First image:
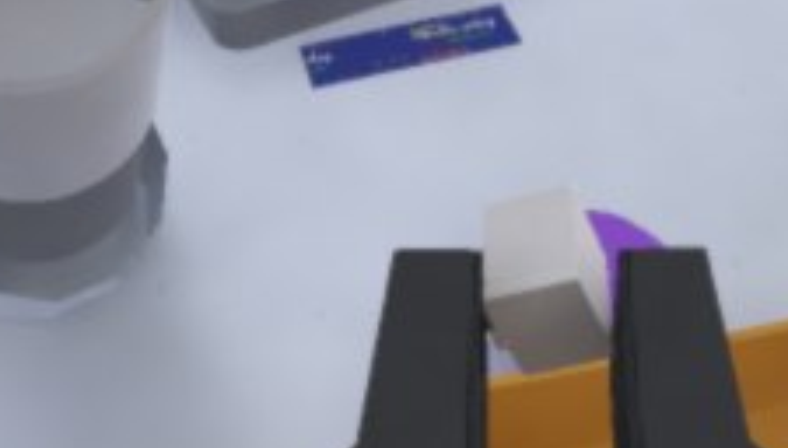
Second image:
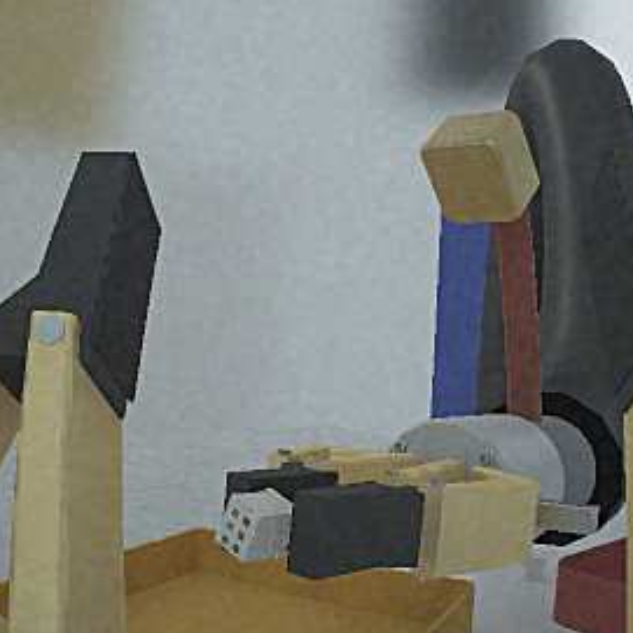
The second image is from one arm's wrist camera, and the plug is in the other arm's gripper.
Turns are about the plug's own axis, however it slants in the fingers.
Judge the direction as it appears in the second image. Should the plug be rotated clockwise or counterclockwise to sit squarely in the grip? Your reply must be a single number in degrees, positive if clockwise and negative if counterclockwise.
-19
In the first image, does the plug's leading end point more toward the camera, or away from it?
Away
